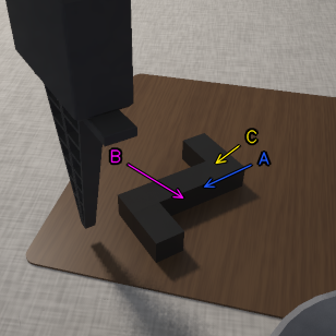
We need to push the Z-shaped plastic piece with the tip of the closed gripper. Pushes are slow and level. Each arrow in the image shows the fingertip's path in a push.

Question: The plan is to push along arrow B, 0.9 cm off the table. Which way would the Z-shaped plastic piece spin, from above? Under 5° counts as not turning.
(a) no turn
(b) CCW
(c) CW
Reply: b
